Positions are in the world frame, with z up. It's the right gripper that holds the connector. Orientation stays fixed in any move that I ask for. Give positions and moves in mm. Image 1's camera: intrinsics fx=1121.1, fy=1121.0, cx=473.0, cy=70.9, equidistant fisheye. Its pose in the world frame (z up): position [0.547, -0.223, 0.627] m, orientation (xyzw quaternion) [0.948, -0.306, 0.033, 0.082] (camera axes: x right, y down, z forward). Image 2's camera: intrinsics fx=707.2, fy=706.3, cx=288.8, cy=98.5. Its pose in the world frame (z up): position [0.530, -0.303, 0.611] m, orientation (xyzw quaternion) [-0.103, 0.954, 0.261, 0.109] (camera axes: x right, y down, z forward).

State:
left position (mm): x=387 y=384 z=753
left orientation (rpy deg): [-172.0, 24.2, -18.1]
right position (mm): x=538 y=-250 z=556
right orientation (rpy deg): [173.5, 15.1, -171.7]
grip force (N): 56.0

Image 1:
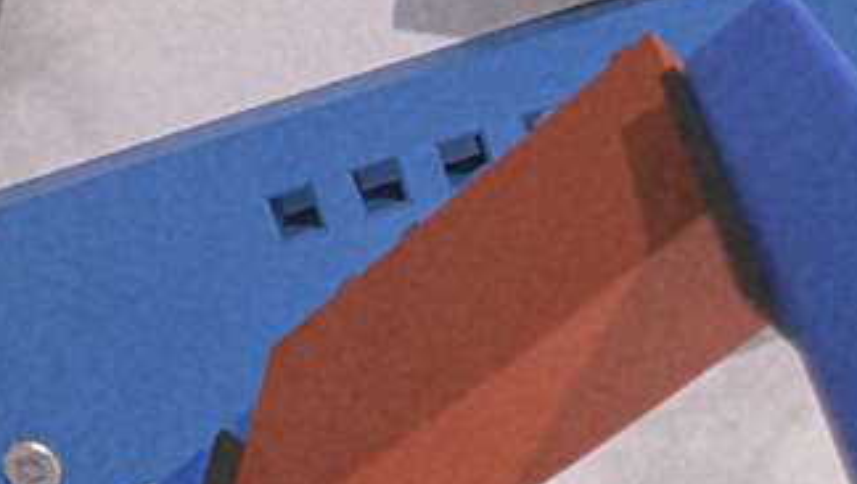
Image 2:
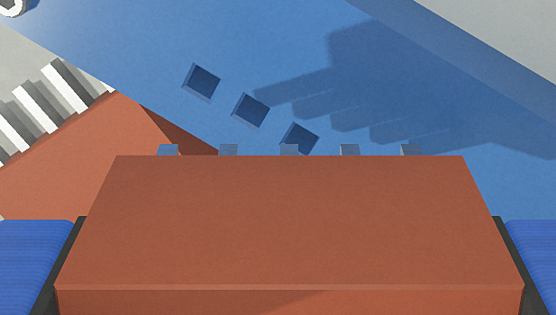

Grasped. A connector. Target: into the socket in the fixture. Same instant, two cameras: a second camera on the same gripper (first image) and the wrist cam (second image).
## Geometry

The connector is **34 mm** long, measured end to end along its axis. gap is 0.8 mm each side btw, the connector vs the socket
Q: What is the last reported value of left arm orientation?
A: [-172.0, 24.2, -18.1]
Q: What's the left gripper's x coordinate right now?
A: 387
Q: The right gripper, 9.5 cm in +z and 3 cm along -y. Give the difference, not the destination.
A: x=0 y=-30 z=95
